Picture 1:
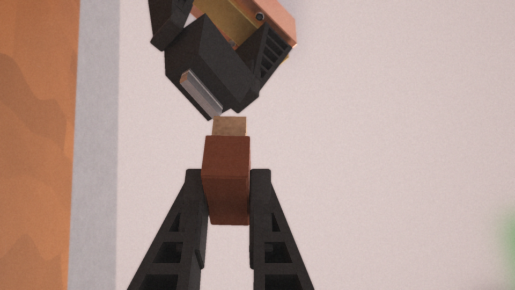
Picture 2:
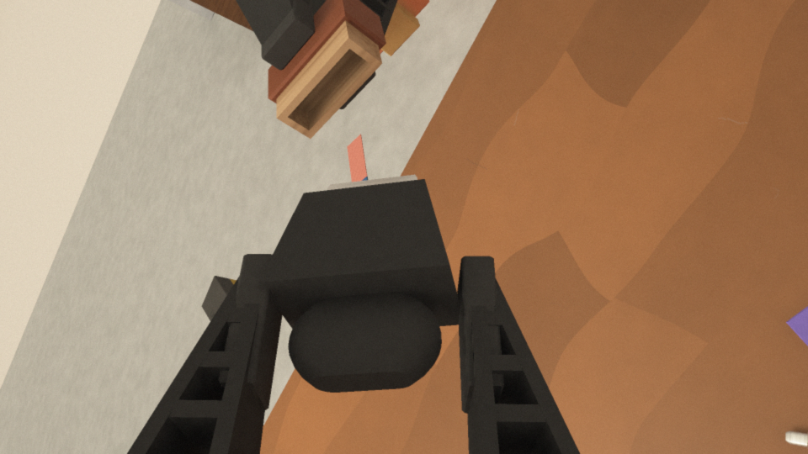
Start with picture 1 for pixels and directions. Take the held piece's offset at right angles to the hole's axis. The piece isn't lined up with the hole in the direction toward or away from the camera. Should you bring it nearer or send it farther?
Nearer
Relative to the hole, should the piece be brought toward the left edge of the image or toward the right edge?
It should be brought toward the right edge.
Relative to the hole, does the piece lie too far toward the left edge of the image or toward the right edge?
It lies too far toward the left edge.
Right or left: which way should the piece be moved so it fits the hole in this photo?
right
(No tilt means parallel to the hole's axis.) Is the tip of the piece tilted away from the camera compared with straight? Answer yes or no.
no
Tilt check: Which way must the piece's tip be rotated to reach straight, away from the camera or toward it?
The tip must be rotated 12° away from the camera.
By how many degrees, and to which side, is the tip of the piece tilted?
3° to the left
